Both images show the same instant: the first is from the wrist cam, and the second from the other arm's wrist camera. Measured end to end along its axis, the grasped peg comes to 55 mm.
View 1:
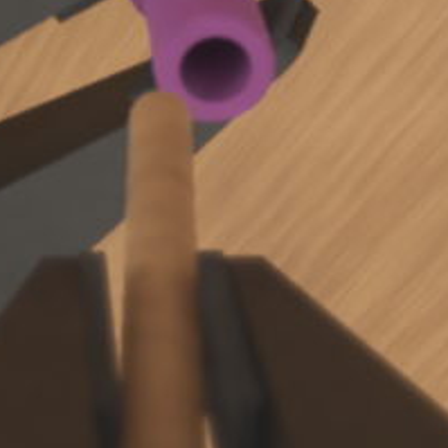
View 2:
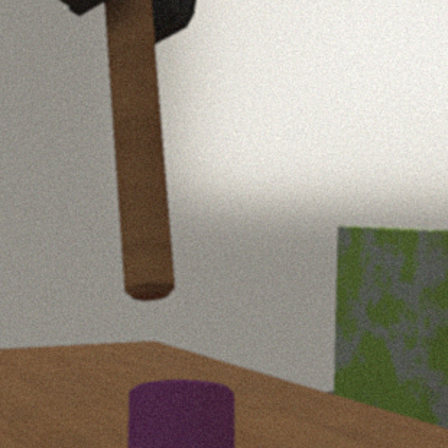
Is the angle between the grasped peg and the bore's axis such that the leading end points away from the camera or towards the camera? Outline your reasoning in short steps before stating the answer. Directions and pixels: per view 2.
Leading end at [150, 296]
20 mm back along its center line: [135, 97]
If it were straight, that would be at [152, 99]
The difference has a component of 2.7 px towards the camera
At about 4.68 px/mm, that's 2.7 / 4.68 = 0.6 mm
Its tail end leans asin(0.6 / 20) = 2° that way, so its leading end points away from the camera
Answer: away
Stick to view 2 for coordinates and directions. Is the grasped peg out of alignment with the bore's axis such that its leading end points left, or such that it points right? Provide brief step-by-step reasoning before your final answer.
Leading end at [150, 296]
20 mm back along its center line: [135, 97]
If it were straight, that would be at [152, 99]
The difference has a component of 16.9 px left
At about 10.28 px/mm, that's 16.9 / 10.28 = 1.6 mm
Its tail end leans asin(1.6 / 20) = 5° that way, so its leading end points right
Answer: right
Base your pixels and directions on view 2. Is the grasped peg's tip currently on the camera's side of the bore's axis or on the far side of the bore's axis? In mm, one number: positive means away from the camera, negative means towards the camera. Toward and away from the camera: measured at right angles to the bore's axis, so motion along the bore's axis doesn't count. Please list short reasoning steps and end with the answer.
View 2: leading end at [150, 296], bore at [181, 389]
View 1: leading end at [160, 115], bore at [215, 69]
Let g be the gap along the axis, d the offset away from view 2's camera, and s the offset to the right in view 2
s ≈ -2.9 mm
In view 2 it looks 8.5 mm out along the axis: 0.98 g - 0.2 d = 8.5
In view 1 it looks -5.0 mm across the axis (right is positive): 0.92 d + 0.39 s = -5.0
Solving: g = 7.8 mm, d = -4.2 mm
Answer: -4.2
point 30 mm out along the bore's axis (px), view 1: [263, 262]
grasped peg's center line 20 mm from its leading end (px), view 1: [161, 236]
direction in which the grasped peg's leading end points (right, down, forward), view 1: [0.04, -0.31, 0.95]
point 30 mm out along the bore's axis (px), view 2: [181, 99]
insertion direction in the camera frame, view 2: [-0.02, 0.96, -0.29]
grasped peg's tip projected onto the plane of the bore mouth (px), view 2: [149, 380]
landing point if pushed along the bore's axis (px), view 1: [153, 72]
